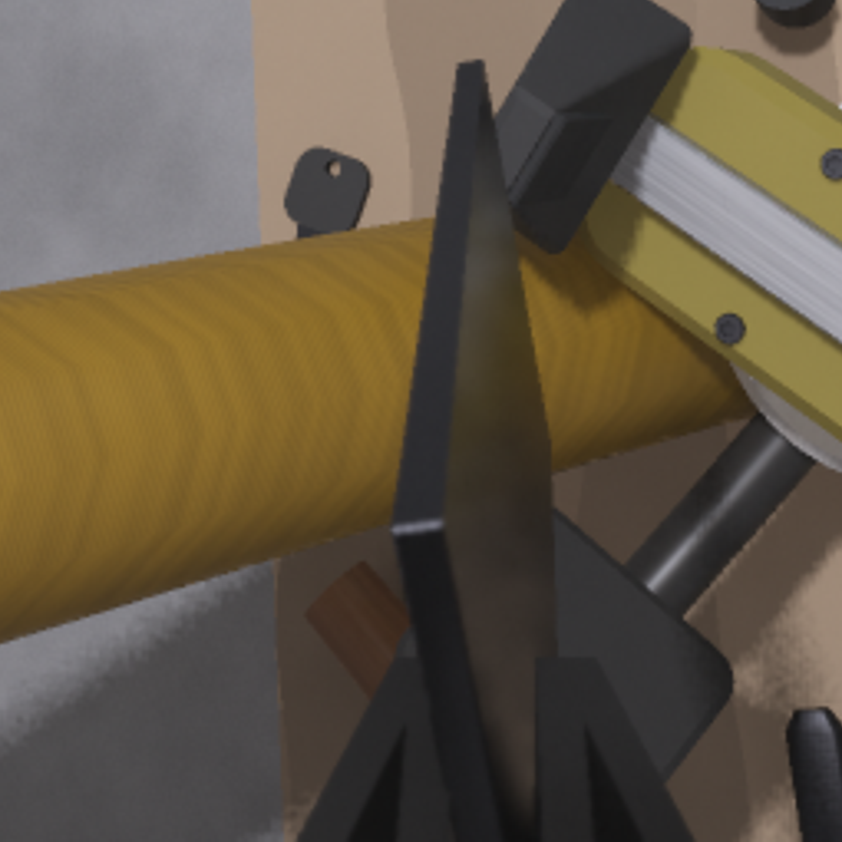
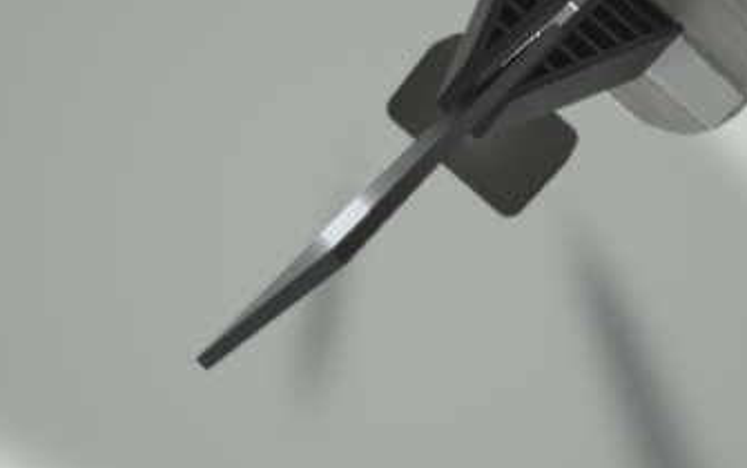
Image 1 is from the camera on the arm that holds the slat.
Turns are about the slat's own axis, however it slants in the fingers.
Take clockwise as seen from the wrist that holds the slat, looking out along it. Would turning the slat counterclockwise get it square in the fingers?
no

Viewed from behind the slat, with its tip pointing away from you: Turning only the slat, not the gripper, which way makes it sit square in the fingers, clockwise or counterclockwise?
clockwise
